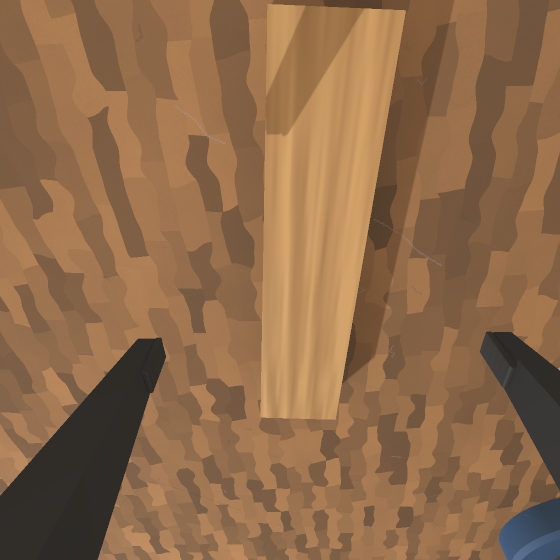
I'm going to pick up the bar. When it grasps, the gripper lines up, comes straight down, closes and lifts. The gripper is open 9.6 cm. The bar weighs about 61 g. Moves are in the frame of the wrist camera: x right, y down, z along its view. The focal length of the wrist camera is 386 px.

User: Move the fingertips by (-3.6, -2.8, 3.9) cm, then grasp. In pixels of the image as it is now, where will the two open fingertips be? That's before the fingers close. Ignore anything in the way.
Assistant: (103, 262) and (340, 257)

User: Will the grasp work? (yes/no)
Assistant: no
